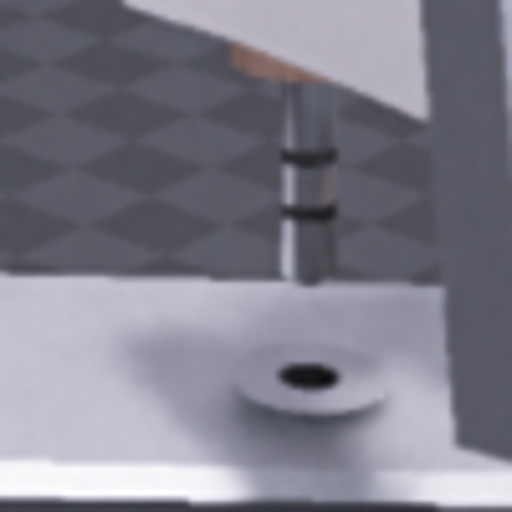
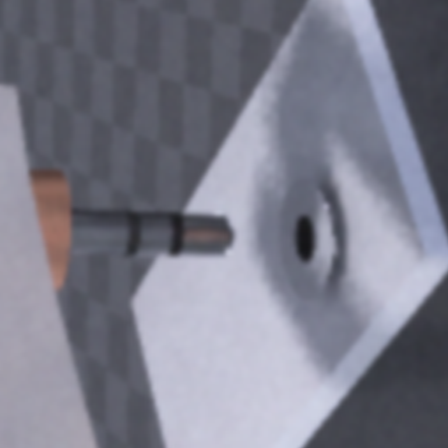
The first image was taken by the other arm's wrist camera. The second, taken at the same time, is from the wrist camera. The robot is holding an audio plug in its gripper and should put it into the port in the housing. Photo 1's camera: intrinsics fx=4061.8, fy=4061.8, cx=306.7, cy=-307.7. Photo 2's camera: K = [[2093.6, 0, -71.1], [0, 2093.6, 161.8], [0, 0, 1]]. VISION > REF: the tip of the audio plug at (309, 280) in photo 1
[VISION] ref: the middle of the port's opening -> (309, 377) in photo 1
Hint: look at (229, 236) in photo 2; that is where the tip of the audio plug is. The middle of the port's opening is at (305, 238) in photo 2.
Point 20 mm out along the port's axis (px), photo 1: (329, 77)
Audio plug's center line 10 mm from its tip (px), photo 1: (309, 123)
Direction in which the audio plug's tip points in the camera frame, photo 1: [0.00, 0.99, 0.17]
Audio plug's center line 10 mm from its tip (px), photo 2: (107, 232)
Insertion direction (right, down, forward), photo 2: [0.97, -0.03, 0.26]
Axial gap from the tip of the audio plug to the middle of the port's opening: 6.3 mm
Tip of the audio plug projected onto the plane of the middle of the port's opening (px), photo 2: (302, 233)
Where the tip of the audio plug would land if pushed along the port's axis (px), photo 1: (303, 372)

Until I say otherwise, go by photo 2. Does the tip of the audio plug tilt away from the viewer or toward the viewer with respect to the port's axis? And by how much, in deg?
Toward, 6 degrees

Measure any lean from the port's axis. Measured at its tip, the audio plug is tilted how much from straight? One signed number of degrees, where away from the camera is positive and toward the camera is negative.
-6°

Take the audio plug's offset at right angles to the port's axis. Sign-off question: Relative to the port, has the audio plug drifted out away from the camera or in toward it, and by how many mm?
Out away from the camera, 0.6 mm

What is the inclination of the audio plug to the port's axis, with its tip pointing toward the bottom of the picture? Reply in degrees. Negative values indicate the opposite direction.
4

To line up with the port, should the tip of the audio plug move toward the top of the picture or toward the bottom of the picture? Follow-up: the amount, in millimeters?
Down, 0.4 mm

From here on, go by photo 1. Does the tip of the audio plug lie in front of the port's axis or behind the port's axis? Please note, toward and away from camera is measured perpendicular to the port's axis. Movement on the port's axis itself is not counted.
Behind

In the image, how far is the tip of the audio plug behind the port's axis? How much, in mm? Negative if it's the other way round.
0.7

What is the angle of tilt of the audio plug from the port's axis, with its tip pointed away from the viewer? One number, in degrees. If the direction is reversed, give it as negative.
-6

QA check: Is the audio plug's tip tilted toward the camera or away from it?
The tip is tilted 6° toward the camera.
